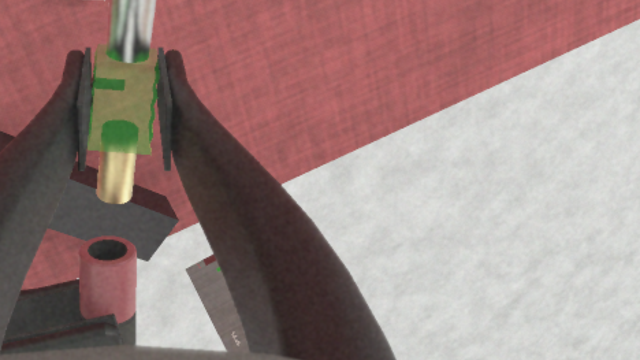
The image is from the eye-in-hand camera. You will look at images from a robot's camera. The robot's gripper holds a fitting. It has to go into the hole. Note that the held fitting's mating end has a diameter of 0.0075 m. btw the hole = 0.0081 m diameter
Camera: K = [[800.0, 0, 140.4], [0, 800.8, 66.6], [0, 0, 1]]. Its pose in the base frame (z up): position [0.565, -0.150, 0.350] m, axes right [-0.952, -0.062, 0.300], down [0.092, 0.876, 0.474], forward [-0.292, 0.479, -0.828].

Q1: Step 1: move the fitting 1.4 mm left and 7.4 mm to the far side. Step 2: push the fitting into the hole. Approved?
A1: Not yet. That move goes the wrong way. Tilt the fitting's back end 5 degrees left and 4 degrees to the far side, pivoting on its tip. Move the fitting 1.4 mm left and 7.4 mm to the near side. Then push it straight in.

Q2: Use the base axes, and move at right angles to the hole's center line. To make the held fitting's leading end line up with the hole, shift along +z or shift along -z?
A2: +z

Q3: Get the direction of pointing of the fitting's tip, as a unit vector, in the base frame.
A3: [0.07, 0.99, 0.10]

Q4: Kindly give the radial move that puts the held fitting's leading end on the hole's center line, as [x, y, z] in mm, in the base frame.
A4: [3.4, -1.3, 6.7]

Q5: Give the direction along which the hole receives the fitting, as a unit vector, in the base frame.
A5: [0.00, 0.98, 0.19]
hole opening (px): (107, 249)
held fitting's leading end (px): (114, 195)
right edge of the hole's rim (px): (127, 249)
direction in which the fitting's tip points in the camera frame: [-0.10, 0.92, 0.37]
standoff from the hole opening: 8.5 mm
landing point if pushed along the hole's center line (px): (114, 231)
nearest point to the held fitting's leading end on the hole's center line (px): (107, 212)
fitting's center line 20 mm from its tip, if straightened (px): (113, 105)
